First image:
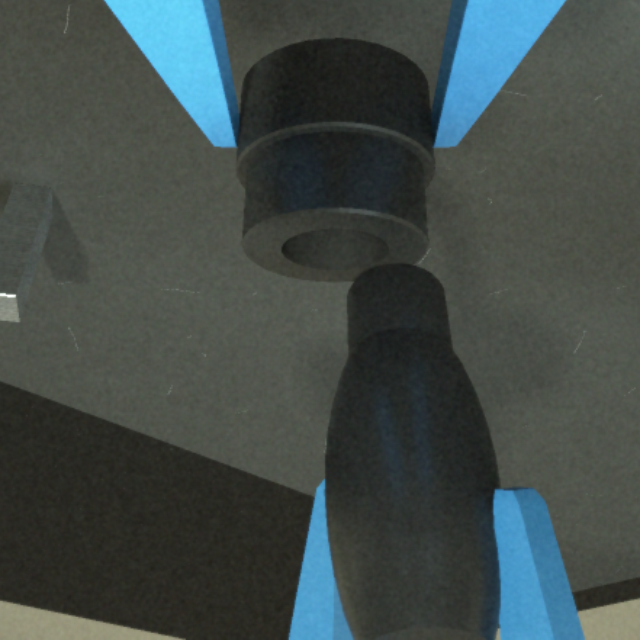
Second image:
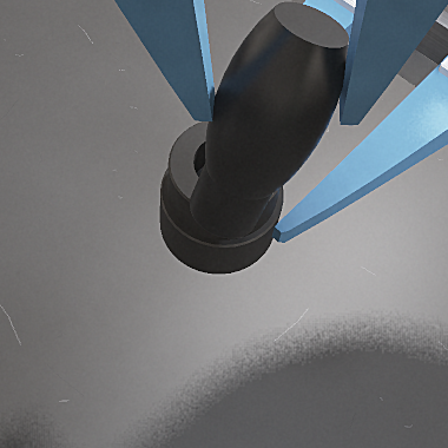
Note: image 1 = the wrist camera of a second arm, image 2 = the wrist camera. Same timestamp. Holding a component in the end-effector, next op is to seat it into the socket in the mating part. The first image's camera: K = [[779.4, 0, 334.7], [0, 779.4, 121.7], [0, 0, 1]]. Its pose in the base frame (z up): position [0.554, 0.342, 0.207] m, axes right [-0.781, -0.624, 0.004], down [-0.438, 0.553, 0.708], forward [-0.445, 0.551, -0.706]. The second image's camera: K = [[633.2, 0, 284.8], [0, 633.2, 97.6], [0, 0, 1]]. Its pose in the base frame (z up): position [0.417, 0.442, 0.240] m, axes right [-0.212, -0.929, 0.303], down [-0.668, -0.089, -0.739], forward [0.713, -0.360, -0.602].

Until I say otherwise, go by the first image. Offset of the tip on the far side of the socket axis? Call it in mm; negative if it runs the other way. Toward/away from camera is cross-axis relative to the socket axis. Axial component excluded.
10

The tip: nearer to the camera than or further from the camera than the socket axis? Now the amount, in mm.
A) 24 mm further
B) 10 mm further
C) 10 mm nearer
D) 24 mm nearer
B

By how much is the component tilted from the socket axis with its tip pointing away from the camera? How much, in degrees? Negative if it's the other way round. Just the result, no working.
20

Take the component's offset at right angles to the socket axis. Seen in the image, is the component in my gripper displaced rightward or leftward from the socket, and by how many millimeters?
Rightward, 8 mm

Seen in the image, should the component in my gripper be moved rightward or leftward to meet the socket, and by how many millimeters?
Leftward, 8 mm

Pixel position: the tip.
(395, 294)

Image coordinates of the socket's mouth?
(335, 250)

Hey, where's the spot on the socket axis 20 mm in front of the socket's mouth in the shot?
(335, 415)

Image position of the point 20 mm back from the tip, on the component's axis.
(407, 430)

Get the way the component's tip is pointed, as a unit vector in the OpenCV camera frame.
[-0.01, -0.62, 0.78]

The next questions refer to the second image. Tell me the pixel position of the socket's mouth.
(227, 162)

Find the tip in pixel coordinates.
(222, 212)

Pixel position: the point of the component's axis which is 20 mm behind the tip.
(260, 132)

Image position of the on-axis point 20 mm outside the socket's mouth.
(236, 99)

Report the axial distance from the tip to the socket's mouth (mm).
2 mm

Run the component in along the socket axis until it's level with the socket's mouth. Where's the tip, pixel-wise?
(221, 218)

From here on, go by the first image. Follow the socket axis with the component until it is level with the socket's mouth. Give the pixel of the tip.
(394, 278)
